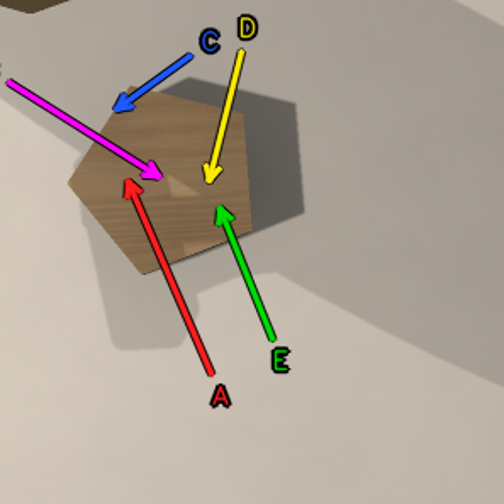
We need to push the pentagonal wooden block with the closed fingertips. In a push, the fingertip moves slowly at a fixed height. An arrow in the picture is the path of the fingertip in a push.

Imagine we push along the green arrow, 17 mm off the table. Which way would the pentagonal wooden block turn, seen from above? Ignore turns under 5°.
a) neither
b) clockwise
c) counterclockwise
c
